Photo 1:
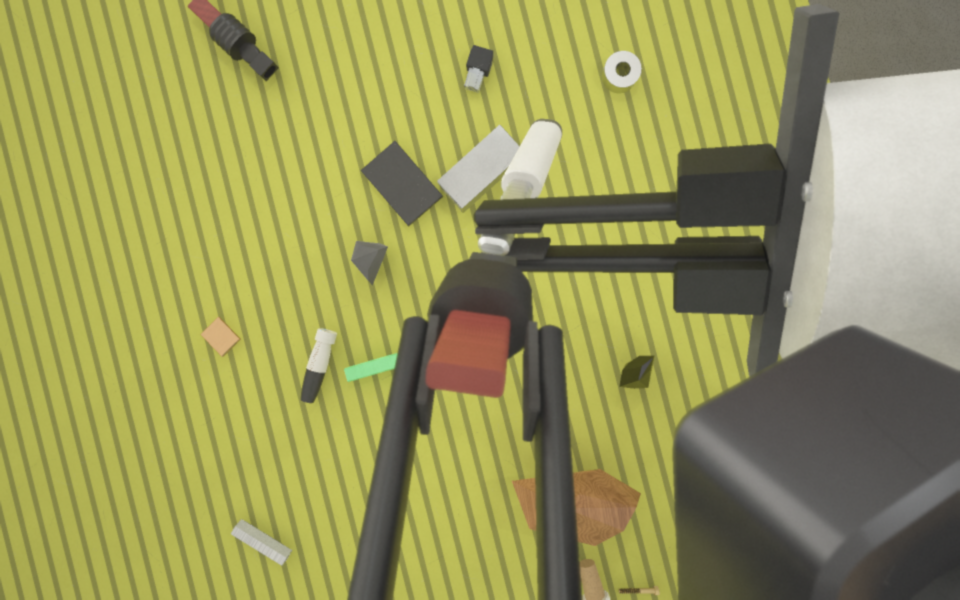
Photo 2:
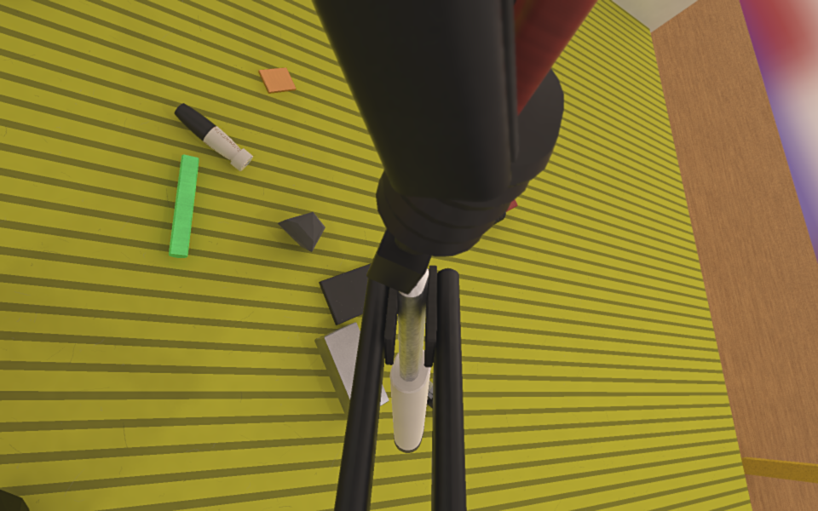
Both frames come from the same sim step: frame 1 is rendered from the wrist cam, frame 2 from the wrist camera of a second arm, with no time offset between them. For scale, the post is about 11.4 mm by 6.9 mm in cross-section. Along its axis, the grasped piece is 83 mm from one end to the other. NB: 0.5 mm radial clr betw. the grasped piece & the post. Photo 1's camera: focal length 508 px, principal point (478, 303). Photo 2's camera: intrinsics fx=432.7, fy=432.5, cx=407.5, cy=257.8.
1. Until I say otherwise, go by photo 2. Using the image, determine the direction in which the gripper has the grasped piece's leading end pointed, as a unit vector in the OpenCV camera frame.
[-0.26, 0.41, 0.87]

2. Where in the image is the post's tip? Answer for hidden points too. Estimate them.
(413, 275)

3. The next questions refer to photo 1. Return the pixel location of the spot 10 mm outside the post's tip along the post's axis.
(485, 262)

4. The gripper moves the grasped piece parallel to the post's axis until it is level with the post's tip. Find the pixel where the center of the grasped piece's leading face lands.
(497, 257)

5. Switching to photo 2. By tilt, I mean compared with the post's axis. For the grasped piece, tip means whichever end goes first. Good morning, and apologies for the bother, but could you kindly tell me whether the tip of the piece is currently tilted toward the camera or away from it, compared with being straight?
Away

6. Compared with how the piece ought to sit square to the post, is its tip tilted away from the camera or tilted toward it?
Away from the camera

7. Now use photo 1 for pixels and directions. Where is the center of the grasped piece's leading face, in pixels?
(492, 270)

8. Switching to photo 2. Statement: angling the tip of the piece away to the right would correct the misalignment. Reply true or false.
true

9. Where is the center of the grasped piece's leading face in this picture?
(397, 259)

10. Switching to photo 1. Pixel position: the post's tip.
(492, 248)

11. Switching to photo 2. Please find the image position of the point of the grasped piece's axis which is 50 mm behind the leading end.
(484, 112)

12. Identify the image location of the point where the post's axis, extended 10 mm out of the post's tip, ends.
(413, 251)

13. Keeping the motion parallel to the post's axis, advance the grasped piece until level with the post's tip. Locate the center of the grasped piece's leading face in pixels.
(398, 279)

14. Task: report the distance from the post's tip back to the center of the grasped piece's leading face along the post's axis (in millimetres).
8.4 mm

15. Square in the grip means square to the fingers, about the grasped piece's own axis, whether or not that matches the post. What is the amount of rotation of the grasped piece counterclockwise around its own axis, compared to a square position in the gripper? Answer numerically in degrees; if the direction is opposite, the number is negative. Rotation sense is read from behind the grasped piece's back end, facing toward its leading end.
-3
